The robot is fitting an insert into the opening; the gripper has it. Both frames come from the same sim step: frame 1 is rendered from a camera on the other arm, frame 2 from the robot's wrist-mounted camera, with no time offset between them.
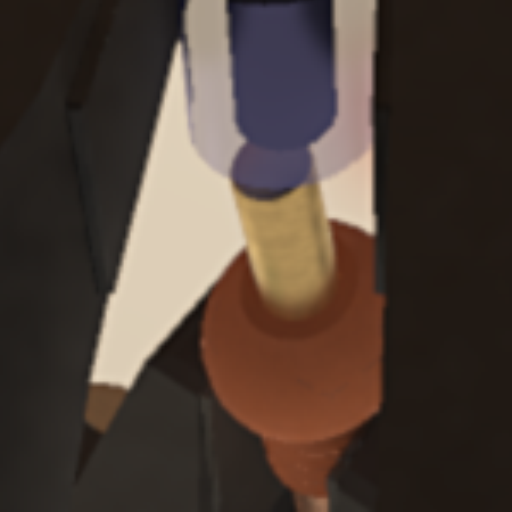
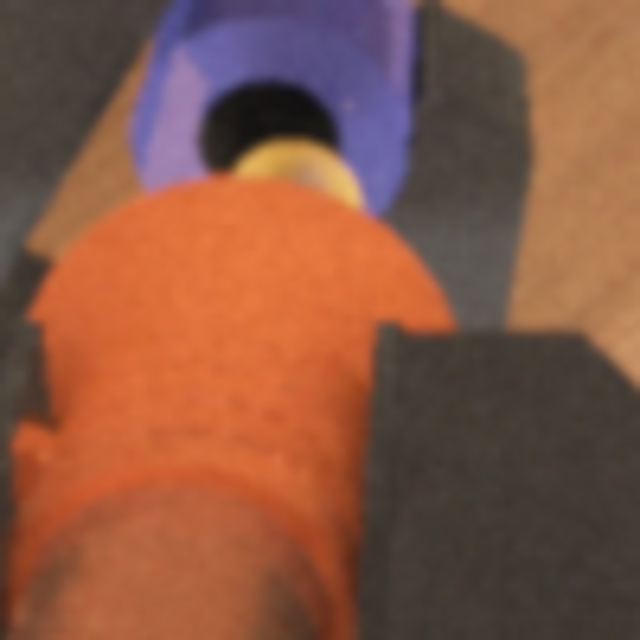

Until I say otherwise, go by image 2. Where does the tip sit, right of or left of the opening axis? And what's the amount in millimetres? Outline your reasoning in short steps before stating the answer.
Tip at [294, 204], opening at [269, 143]
Gap along the axis ≈ 7.3 mm
Pushed straight in, it lands at [302, 145]
Its miss has a component of 32.3 px right
Scale that way ≈ 16.4 px/mm
Offset = 32.3 / 16.4 = 2.0 mm
=> Right, 2.0 mm
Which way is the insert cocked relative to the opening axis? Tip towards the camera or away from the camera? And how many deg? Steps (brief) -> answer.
Tip at [294, 204]
30 mm back along its center line: [226, 448]
If it were straight, that would be at [250, 527]
The difference has a component of 70.6 px towards the camera
At about 17.83 px/mm, that's 70.6 / 17.83 = 4.0 mm
Its tail end leans asin(4.0 / 30) = 8° that way, so its tip points away from the camera
=> Away, 8°
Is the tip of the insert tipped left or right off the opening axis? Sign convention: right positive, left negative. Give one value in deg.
3
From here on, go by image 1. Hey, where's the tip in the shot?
[271, 164]
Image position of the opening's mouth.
[286, 111]
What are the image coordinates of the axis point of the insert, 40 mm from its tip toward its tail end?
[329, 408]
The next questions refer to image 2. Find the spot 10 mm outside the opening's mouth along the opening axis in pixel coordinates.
[256, 226]
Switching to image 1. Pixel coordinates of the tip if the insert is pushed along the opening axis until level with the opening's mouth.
[267, 103]
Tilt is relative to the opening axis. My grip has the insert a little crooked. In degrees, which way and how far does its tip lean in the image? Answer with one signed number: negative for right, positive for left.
7°
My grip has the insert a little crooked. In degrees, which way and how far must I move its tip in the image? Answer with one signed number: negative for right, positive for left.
-7°
